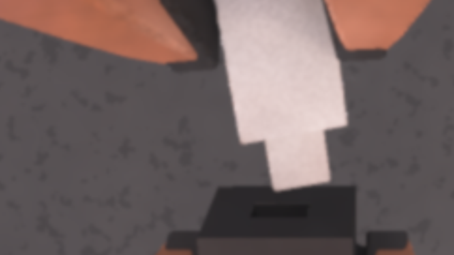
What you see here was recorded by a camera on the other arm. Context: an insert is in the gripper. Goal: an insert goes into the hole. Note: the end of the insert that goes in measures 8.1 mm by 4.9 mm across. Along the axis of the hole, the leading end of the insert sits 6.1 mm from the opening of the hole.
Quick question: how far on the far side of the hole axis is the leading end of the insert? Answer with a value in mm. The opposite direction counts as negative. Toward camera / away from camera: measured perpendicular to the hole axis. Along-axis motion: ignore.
-3
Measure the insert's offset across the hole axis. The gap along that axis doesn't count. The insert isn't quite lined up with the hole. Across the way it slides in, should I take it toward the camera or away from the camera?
away
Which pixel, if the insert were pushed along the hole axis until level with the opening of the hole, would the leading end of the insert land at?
[301, 216]
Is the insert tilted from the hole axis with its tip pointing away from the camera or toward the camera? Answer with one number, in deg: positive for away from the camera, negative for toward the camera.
+7
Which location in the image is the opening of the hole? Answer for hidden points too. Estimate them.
[280, 210]
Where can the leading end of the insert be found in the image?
[300, 178]
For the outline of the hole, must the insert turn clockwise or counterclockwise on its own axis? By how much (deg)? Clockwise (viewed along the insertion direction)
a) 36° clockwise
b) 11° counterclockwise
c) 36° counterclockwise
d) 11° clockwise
d
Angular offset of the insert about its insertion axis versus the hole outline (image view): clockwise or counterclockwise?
counterclockwise
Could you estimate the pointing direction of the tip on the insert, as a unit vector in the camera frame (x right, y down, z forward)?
[0.09, 0.81, 0.58]
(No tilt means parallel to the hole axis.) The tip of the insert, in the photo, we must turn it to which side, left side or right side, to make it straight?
left
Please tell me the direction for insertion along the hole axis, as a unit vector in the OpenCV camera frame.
[0.00, 0.88, 0.48]
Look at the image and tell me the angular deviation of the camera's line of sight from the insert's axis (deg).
61
